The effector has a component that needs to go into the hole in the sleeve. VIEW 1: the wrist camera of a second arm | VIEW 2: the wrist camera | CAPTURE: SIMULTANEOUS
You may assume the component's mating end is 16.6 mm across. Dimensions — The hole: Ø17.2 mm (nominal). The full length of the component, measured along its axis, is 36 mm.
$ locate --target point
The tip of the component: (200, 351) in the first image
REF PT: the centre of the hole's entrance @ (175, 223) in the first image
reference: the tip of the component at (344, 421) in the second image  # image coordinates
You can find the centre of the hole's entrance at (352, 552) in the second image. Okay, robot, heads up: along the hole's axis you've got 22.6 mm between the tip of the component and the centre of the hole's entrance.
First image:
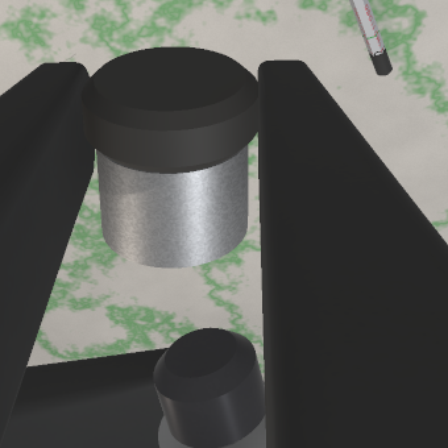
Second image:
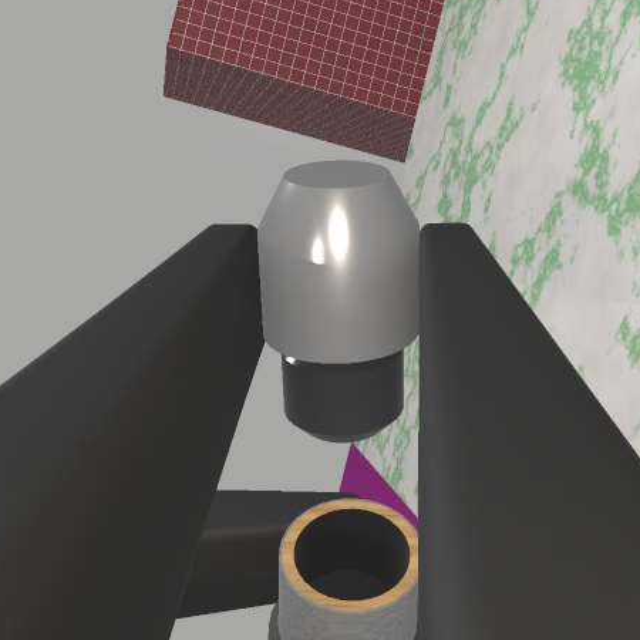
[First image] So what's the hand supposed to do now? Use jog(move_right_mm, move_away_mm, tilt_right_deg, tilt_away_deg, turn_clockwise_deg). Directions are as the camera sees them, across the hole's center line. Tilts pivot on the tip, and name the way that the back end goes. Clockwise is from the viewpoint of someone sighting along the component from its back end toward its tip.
jog(-3.3, 2.0, -13, 4, 0)
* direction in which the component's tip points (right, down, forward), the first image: [-0.23, -0.91, -0.35]
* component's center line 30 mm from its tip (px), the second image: (338, 215)
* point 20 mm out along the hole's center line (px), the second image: (358, 452)
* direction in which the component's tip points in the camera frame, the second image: [0.01, 0.95, 0.31]
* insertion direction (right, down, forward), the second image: [-0.08, 0.86, 0.51]
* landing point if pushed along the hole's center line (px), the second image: (338, 535)
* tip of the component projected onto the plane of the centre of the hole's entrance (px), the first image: (198, 230)
